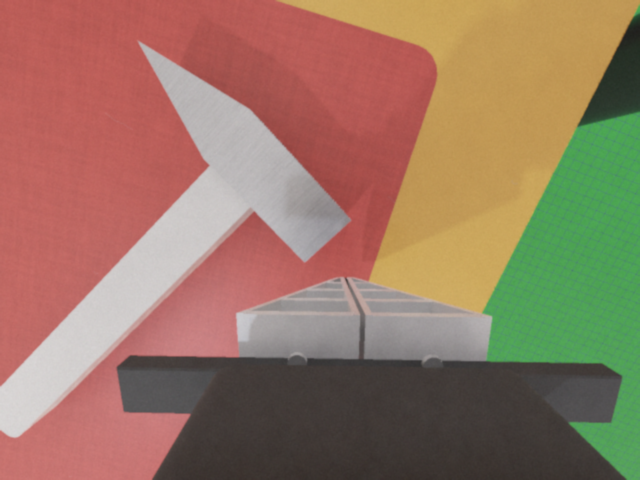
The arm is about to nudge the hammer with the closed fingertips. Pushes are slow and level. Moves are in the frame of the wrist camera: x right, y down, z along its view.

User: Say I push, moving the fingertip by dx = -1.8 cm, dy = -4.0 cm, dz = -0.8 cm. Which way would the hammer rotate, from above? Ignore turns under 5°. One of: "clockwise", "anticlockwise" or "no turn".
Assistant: anticlockwise
